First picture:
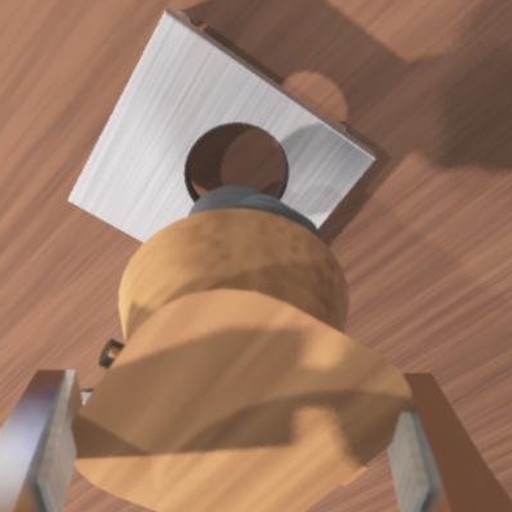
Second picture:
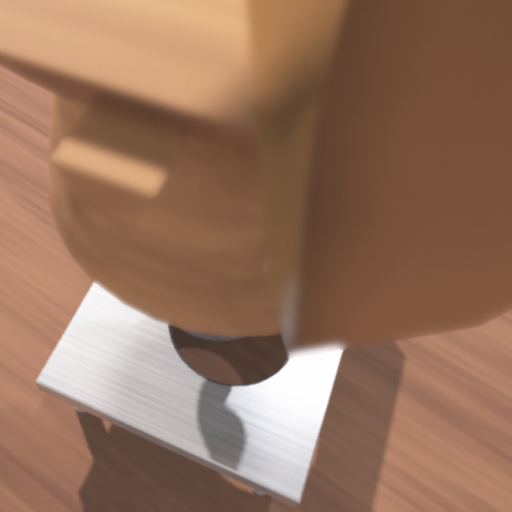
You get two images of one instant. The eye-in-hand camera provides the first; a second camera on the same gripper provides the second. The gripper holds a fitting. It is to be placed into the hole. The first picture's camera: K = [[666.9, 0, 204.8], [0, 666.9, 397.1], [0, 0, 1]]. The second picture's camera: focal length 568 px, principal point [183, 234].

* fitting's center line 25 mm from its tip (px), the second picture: [227, 203]

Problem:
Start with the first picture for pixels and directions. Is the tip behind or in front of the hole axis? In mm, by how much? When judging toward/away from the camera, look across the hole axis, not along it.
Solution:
5.2 mm behind

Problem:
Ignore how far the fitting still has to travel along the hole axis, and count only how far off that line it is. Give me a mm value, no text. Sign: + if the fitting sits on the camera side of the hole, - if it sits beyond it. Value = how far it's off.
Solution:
-5.2
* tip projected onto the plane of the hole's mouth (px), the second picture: [209, 323]
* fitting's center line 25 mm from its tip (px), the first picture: [233, 286]
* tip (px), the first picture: [233, 227]
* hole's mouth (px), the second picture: [233, 322]
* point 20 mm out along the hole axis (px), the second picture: [246, 278]
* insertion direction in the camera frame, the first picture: [0.04, -0.68, 0.74]

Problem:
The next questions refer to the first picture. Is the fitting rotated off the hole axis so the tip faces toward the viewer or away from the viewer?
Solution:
toward

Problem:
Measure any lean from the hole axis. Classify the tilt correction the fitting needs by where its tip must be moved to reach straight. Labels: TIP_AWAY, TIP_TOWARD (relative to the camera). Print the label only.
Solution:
TIP_AWAY
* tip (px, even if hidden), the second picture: [218, 281]
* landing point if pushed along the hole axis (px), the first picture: [234, 193]
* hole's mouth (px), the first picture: [236, 175]

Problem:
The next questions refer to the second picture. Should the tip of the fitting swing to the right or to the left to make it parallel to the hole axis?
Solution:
left

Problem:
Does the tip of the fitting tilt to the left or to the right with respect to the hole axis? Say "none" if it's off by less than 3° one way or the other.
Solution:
none
